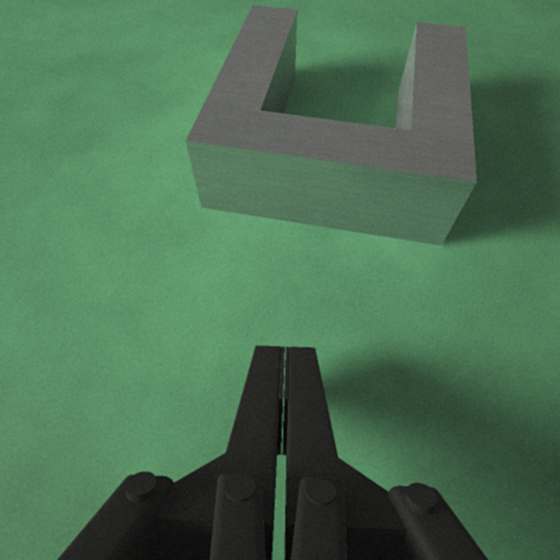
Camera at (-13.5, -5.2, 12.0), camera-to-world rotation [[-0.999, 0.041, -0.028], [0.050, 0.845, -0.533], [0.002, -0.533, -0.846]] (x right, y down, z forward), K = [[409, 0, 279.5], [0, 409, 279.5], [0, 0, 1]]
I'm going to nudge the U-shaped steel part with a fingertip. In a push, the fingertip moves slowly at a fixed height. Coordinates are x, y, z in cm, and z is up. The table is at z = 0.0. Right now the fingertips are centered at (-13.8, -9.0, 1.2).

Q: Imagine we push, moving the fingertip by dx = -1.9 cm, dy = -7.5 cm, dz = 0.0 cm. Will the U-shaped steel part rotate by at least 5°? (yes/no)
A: no

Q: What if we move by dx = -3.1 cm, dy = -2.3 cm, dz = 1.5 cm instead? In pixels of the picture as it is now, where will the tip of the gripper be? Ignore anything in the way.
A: (393, 267)

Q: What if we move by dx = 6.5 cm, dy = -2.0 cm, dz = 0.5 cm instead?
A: (53, 310)

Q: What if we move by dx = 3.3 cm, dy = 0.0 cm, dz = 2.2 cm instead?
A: (141, 345)

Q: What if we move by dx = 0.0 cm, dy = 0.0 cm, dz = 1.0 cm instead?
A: (284, 358)
